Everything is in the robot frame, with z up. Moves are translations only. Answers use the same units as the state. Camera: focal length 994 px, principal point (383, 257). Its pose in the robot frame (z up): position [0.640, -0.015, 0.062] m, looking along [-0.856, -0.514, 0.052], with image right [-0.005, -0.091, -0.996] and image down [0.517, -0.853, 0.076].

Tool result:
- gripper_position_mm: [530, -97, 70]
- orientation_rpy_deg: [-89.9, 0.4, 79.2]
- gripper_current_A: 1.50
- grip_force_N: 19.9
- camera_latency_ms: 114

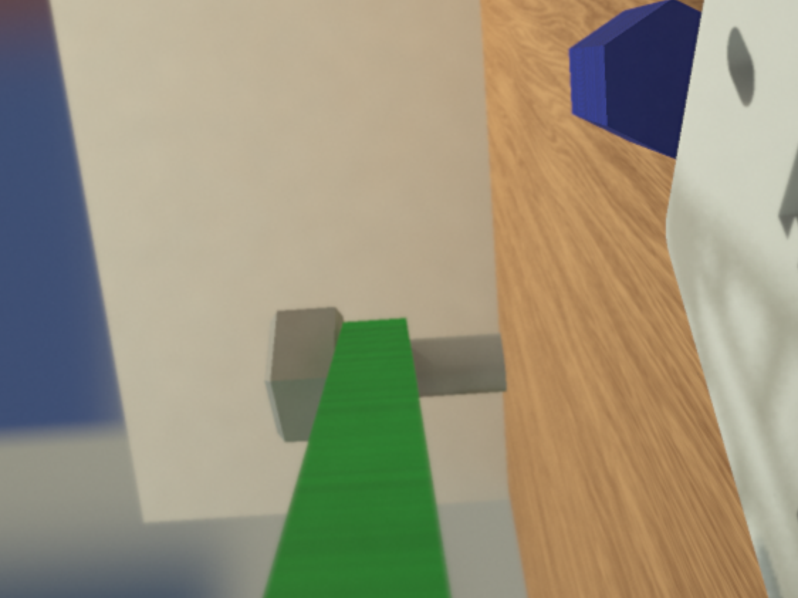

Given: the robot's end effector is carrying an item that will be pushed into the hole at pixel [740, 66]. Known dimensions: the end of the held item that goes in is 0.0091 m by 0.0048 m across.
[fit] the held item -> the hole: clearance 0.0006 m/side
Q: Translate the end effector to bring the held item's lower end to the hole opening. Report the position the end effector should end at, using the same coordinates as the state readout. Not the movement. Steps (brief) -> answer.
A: Now at [530, -97, 70]
Move by [4, 41, -27]
x: 530 + 4 = 534
y: -97 + 41 = -56
z: 70 - 27 = 43
=> [534, -56, 43]
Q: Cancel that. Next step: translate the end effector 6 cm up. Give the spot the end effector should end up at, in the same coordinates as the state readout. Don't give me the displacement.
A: [530, -97, 130]
